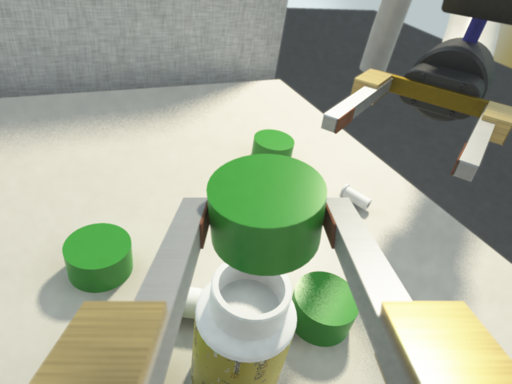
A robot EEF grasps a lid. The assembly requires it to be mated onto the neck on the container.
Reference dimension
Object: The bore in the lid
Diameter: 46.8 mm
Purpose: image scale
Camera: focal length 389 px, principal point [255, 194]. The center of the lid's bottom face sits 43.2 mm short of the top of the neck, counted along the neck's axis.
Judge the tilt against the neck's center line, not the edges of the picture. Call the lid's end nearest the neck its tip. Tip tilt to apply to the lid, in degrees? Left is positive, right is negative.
+7.7°
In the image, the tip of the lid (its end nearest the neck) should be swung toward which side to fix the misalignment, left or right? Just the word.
left
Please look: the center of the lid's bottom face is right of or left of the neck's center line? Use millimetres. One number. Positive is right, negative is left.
1
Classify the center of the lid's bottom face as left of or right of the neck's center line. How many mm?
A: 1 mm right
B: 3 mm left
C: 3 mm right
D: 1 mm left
A
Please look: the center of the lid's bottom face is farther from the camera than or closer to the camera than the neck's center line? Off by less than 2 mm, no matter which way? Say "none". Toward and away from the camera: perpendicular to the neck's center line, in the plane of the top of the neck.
Closer
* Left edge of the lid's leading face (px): [212, 227]
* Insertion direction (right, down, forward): [-0.14, 0.78, 0.61]
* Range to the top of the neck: 21.9 cm
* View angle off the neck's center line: 39.7 deg
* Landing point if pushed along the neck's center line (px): [253, 291]
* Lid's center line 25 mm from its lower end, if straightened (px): [274, 192]
